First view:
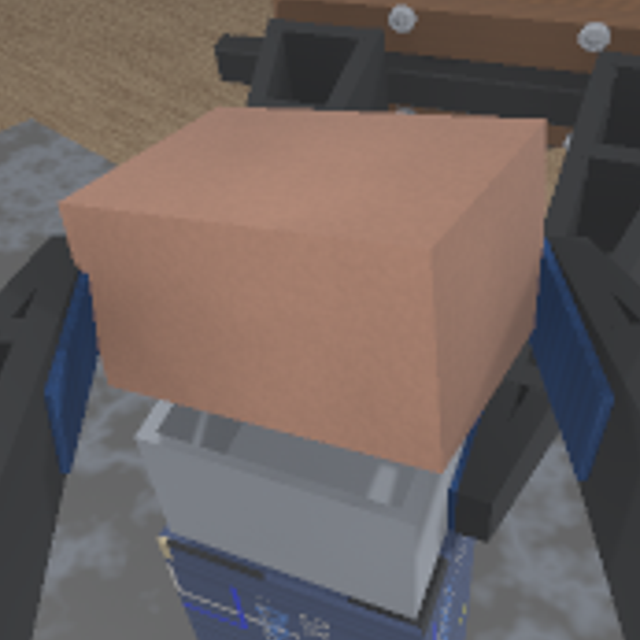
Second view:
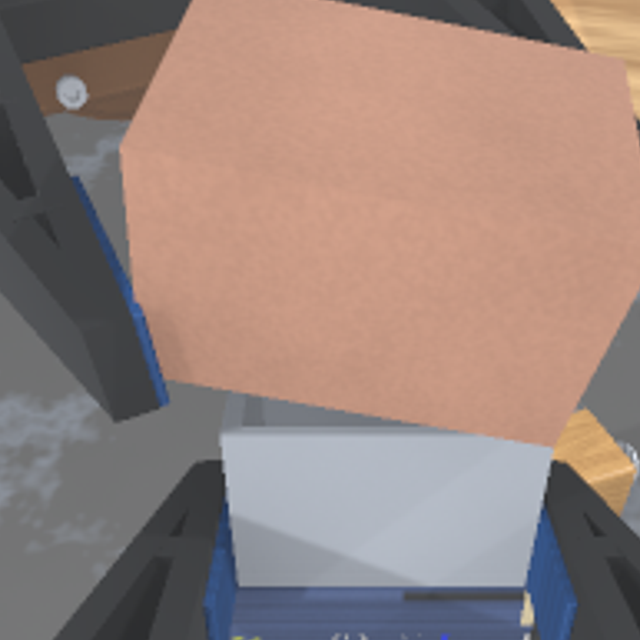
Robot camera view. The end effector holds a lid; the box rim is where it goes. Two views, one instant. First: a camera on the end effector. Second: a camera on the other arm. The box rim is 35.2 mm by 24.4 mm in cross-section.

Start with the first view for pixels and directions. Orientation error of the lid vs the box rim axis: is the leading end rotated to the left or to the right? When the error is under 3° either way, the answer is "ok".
ok
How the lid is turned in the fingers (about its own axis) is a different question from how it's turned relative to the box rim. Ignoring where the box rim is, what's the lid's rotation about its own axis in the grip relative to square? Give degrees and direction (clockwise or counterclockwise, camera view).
31° clockwise
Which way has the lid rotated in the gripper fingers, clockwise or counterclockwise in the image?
Clockwise
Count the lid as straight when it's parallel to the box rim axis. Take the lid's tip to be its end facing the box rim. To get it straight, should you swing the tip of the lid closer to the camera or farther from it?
farther
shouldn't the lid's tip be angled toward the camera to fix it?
no
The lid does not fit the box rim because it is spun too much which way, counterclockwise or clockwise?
clockwise
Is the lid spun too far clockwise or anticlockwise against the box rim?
clockwise
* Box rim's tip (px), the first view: (306, 399)
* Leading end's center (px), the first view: (324, 352)
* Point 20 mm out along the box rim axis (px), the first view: (290, 281)
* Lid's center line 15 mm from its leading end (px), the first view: (309, 234)
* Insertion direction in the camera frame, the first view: [0.14, 0.67, 0.72]
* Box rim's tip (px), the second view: (383, 373)
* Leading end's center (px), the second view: (364, 312)
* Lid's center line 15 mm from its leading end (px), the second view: (389, 185)
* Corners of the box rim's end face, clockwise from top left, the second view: (241, 323), (518, 323), (556, 434), (219, 434)
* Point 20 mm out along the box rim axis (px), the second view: (390, 196)
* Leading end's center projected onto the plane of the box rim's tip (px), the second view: (362, 378)
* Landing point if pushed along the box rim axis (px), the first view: (329, 397)
